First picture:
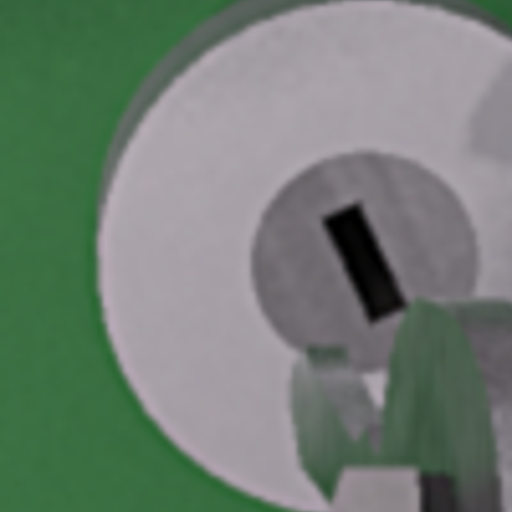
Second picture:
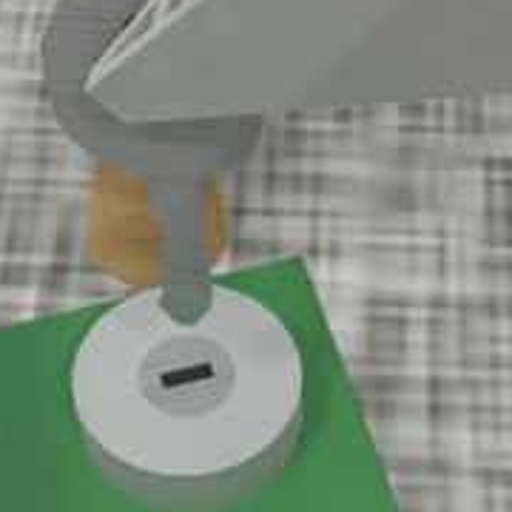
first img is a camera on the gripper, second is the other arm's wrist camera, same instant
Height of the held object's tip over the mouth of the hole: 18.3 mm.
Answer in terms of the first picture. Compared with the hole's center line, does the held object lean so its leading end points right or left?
Left
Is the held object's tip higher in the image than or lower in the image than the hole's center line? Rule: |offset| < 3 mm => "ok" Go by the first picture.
ok
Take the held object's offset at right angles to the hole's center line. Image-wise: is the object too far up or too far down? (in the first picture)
Too far down
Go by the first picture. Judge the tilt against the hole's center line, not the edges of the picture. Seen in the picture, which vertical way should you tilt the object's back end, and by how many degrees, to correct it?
Down, 3°
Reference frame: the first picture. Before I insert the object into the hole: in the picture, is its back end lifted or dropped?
Lifted
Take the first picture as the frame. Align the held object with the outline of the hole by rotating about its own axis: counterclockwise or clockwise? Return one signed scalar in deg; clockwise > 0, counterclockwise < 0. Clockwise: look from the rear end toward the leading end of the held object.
-26
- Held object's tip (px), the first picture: (310, 388)
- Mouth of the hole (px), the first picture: (364, 262)
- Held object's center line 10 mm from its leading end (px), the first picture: (353, 437)
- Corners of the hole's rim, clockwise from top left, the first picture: (319, 218), (359, 200), (409, 307), (370, 325)
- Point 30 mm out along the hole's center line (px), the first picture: (425, 419)
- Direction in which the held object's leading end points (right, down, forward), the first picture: [-0.10, -0.14, 0.99]
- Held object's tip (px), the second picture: (186, 318)
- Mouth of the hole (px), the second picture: (187, 375)
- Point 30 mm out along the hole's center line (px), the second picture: (169, 219)
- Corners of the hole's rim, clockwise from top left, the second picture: (159, 374), (209, 361), (214, 376), (163, 389)
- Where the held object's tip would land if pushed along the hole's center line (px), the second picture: (195, 406)
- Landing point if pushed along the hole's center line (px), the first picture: (285, 296)
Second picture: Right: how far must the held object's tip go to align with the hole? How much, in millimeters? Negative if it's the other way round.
-1
